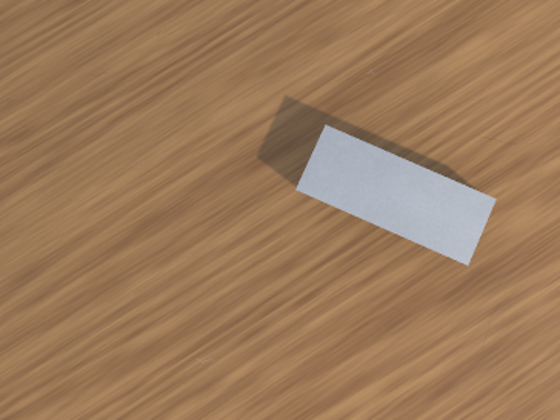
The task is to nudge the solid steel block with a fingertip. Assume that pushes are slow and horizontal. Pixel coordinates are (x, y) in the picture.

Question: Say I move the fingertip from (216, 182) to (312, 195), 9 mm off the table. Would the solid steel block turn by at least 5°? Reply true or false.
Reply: false
